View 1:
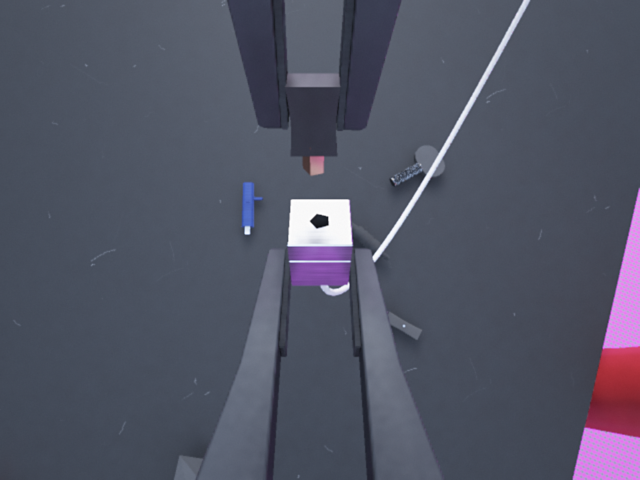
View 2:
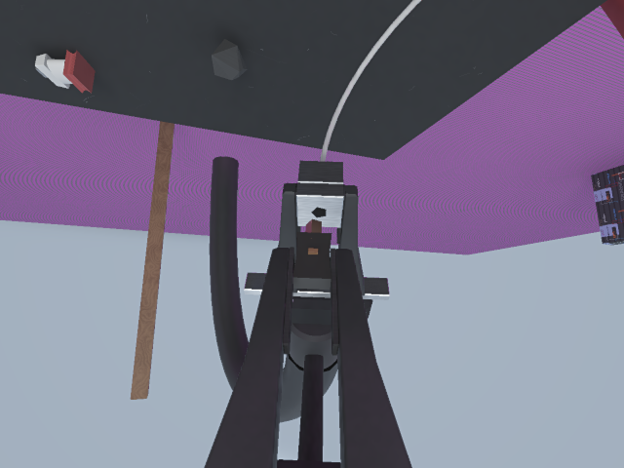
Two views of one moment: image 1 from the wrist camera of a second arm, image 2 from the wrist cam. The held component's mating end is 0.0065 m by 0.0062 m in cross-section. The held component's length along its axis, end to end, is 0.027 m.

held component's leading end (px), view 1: (314, 168)
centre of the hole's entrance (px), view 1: (319, 220)
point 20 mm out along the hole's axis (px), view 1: (319, 172)
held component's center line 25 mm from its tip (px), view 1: (313, 89)
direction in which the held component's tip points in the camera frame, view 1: [0.00, 0.63, 0.78]
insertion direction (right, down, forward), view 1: [0.00, 0.62, 0.78]
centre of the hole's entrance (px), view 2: (319, 212)
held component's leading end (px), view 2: (314, 224)
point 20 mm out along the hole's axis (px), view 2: (318, 248)
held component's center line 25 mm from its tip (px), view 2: (312, 278)
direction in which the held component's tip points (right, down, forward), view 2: [0.04, -0.76, 0.65]
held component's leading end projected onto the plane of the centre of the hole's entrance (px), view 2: (315, 198)
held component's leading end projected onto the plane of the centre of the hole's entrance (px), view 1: (314, 202)
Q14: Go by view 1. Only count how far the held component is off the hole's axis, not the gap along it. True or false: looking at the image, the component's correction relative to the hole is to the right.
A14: True
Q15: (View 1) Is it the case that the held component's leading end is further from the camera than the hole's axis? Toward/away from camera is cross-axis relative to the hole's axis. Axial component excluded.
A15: yes
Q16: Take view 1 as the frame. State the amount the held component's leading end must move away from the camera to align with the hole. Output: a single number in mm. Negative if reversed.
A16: -8.1
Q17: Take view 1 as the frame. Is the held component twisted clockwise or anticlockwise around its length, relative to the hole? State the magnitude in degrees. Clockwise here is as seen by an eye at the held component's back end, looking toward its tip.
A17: 0.0°
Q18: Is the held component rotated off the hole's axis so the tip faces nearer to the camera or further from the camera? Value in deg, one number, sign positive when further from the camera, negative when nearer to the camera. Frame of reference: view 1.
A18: -0.5
